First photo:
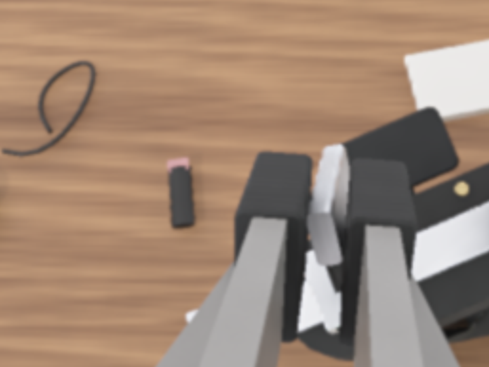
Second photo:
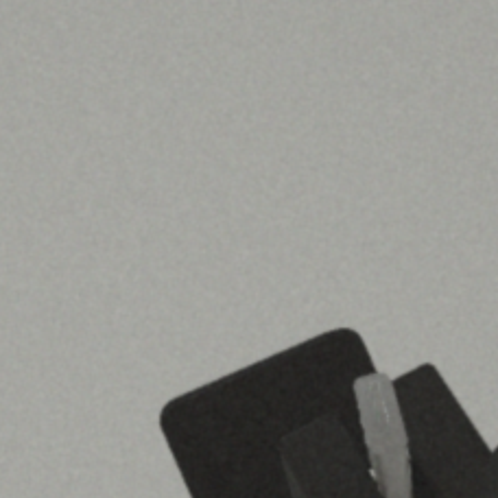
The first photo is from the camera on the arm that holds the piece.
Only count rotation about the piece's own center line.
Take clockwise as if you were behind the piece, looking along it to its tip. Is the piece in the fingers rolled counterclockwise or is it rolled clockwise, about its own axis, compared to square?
Counterclockwise

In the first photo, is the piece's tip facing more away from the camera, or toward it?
Away
